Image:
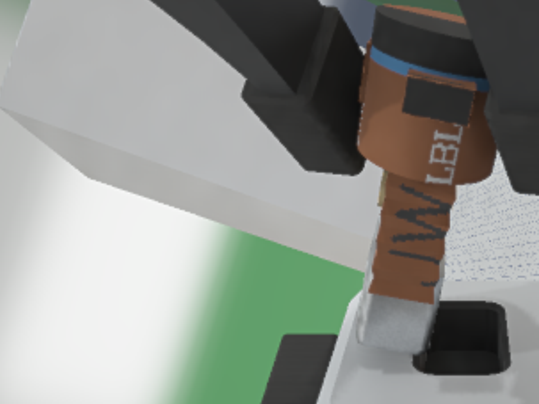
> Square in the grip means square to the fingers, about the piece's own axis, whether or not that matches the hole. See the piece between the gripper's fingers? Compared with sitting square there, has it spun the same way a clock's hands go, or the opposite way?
It has spun the opposite way to a clock's hands, by 21°.

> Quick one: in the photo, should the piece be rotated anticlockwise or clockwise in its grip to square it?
It should be rotated clockwise in its grip.

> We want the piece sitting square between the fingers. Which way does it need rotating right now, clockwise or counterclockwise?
It needs rotating clockwise, by 21°.

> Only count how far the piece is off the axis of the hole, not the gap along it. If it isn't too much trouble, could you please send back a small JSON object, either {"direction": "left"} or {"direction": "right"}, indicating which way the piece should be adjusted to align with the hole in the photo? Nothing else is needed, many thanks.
{"direction": "right"}

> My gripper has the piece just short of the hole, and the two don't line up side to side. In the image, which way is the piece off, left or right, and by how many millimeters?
Left, 9 mm

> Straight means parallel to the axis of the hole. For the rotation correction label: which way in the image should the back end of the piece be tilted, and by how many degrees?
Left, 12°
